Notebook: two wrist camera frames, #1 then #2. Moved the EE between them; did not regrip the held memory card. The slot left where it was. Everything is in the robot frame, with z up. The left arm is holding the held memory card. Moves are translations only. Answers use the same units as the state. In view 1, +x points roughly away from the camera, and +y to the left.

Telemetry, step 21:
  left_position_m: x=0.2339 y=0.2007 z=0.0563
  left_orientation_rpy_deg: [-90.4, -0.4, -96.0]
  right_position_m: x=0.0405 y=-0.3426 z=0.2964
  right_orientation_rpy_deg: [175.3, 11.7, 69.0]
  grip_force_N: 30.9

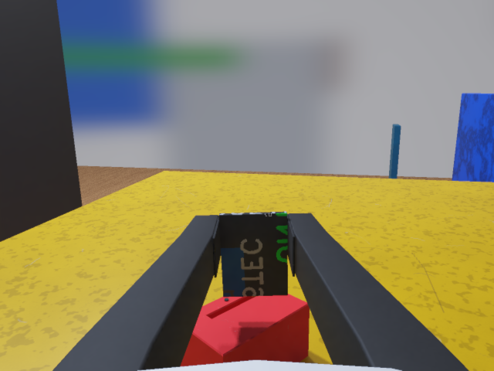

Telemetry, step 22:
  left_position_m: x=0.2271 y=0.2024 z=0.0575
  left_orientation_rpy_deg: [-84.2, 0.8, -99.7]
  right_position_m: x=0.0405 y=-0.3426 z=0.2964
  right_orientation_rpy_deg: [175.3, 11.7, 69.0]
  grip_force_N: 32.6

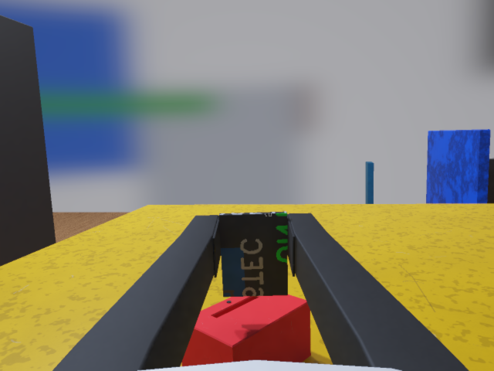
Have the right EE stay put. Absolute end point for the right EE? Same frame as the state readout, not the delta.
x=0.0405 y=-0.3426 z=0.2964
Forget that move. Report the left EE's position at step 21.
x=0.2339 y=0.2007 z=0.0563
